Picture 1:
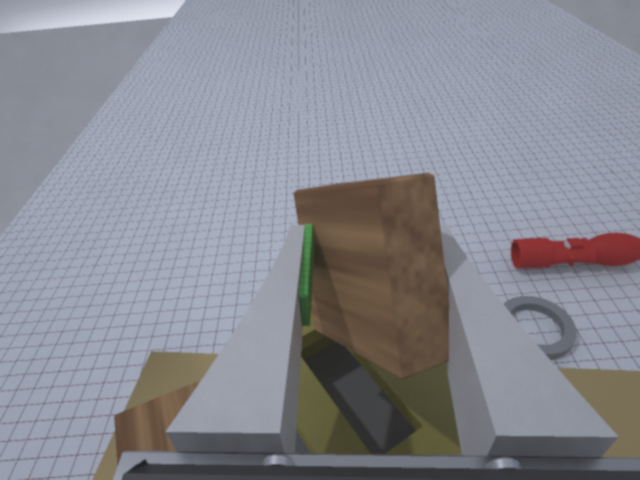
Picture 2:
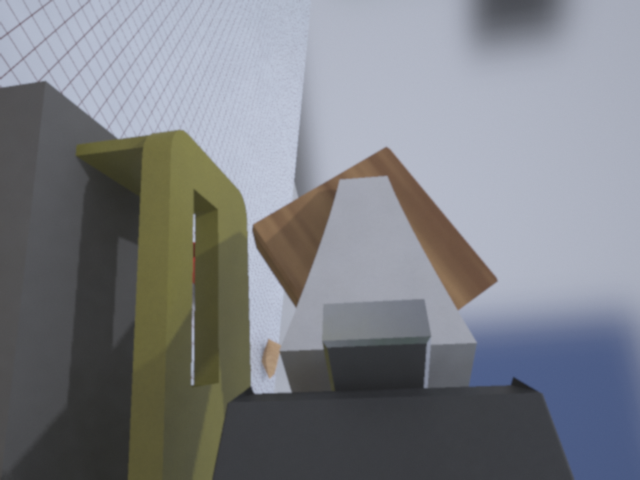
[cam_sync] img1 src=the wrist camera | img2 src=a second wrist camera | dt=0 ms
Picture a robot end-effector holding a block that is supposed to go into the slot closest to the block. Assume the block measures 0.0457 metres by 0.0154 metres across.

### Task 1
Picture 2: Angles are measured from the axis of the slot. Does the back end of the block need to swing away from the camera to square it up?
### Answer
No
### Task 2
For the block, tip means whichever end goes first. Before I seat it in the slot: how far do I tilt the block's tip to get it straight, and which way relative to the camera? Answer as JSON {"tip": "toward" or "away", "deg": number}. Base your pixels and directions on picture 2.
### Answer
{"tip": "away", "deg": 19.3}
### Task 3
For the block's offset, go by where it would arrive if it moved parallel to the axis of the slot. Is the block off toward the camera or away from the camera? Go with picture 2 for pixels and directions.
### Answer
away from the camera
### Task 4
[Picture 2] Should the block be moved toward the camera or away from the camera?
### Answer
toward the camera
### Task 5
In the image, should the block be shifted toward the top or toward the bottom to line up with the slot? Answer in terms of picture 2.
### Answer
Toward the top
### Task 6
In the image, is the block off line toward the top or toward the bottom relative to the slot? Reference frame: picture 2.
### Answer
Toward the bottom
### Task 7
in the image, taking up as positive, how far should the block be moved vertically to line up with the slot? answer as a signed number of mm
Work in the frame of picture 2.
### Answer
+7.2 mm
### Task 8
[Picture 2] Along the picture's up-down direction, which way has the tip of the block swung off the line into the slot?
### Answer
Downward
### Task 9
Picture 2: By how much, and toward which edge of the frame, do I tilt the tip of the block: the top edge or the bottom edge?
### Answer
27.6° toward the top edge
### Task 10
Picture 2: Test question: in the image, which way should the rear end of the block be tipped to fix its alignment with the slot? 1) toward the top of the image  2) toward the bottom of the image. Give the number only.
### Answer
2
